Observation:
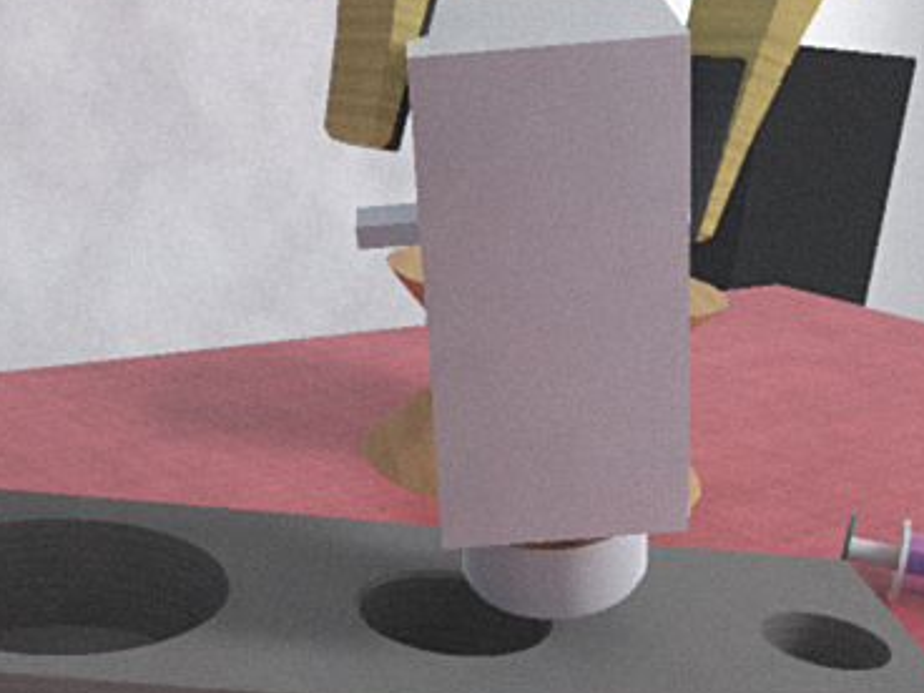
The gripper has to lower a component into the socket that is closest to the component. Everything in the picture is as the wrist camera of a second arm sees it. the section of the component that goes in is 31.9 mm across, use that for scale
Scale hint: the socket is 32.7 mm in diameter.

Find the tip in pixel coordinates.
(554, 565)
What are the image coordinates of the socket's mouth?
(453, 610)
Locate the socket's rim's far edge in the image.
(461, 574)
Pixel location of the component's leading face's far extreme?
(555, 516)
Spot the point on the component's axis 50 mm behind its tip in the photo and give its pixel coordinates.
(544, 303)
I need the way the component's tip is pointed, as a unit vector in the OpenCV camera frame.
[0.08, 0.86, 0.51]
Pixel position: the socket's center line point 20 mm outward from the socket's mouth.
(466, 502)
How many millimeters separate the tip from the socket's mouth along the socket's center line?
8.7 mm
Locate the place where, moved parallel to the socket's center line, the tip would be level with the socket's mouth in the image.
(547, 610)
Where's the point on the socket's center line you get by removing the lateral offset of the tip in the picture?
(458, 564)
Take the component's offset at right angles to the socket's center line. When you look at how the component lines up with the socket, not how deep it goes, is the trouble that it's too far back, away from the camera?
Yes
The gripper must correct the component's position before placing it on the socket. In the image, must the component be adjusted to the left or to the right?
To the left
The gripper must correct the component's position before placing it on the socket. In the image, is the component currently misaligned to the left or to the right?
To the right
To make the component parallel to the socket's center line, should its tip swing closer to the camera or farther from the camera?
Closer
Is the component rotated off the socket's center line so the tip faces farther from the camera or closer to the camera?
Farther
